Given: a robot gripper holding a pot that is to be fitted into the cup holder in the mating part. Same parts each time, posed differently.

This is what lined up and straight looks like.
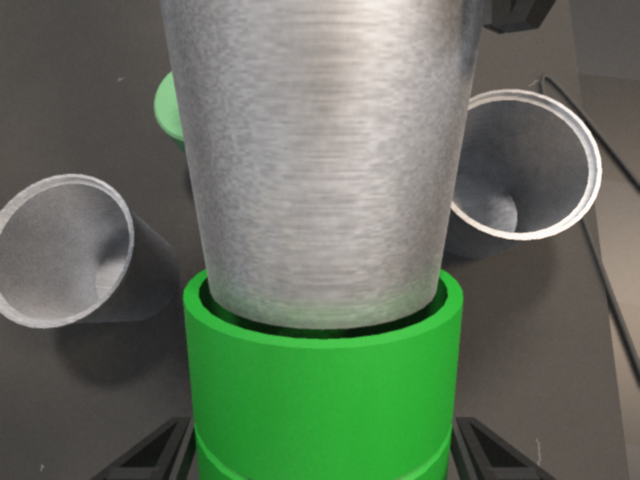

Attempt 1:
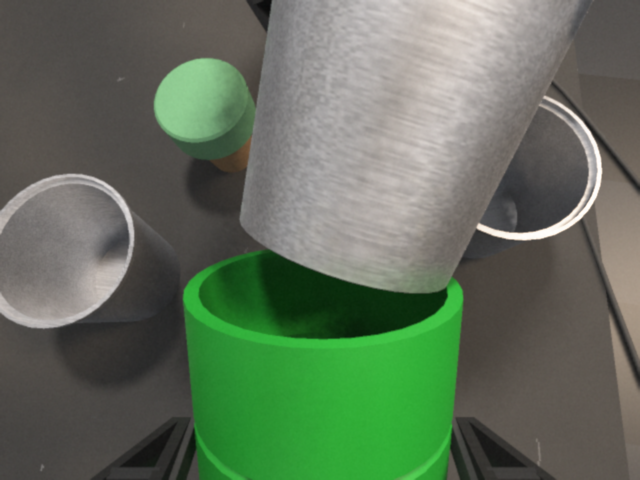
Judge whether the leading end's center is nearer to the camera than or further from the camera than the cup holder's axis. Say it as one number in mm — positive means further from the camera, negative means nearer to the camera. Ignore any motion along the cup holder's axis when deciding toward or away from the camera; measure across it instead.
4.3
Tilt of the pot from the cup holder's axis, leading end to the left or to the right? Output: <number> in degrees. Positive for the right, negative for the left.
-16
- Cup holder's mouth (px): (323, 281)

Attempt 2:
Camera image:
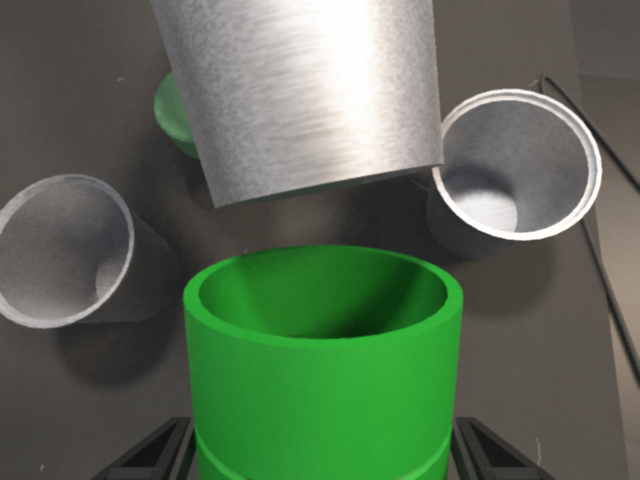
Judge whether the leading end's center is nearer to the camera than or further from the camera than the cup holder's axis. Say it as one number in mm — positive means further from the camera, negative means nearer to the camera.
2.2
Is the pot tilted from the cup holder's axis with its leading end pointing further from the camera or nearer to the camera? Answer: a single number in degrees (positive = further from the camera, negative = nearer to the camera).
-10
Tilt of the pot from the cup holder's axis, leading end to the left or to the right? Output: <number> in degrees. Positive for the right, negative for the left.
11
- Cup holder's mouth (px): (323, 281)

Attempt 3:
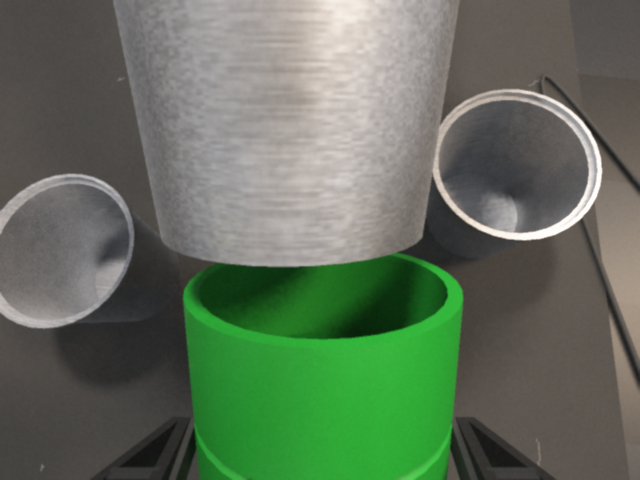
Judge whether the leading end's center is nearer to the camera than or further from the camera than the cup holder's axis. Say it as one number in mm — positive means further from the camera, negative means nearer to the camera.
-6.5
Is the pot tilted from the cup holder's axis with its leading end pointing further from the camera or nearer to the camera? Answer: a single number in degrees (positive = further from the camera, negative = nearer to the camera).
0
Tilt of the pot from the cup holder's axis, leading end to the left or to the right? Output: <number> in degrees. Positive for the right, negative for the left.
0
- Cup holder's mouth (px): (323, 281)

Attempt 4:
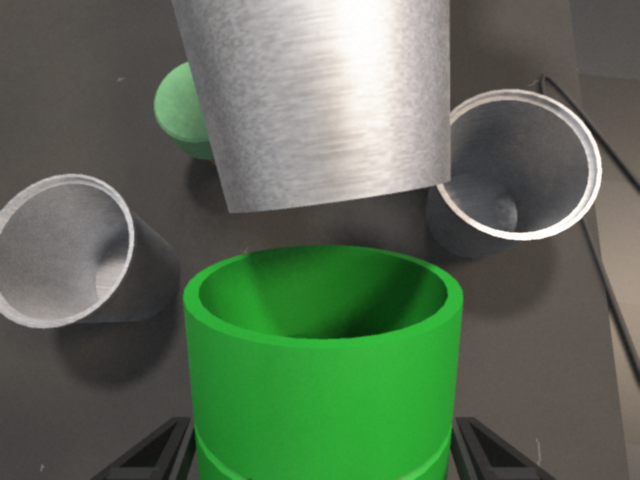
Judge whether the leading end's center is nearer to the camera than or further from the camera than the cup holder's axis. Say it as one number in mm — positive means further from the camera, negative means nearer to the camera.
4.6
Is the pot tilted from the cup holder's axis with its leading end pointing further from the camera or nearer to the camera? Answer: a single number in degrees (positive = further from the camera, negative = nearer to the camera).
-7
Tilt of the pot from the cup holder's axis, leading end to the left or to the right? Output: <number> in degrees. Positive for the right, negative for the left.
8
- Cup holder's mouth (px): (323, 281)
